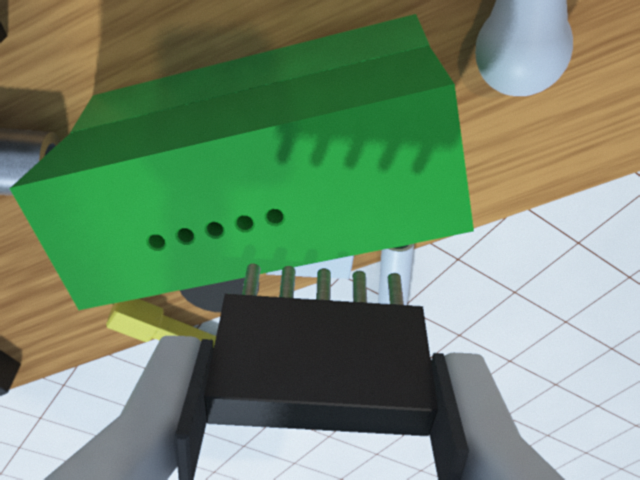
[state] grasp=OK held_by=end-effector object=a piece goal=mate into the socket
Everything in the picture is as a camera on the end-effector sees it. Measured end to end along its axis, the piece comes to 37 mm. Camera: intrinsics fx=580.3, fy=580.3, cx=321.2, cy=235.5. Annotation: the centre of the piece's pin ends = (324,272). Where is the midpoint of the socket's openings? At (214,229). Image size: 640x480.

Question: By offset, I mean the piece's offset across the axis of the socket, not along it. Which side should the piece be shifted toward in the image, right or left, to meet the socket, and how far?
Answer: Left, 27.6 mm
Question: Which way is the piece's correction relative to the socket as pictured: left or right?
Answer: Left
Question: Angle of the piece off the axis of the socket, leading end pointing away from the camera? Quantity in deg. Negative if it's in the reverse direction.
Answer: -11
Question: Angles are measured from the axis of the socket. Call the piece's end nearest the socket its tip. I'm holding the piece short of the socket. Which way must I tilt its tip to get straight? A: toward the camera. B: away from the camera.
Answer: B
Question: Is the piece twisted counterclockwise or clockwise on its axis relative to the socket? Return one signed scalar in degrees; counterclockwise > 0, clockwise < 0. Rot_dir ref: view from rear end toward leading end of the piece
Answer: -18
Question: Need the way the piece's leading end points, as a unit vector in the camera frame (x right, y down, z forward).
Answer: [0.02, -0.66, 0.75]
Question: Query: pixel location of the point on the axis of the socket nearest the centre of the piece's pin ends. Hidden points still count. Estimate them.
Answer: (200,270)
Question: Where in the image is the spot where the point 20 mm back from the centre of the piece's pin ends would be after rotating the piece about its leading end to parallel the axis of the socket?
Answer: (323,329)
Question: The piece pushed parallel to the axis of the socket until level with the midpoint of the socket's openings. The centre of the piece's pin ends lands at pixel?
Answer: (324,231)
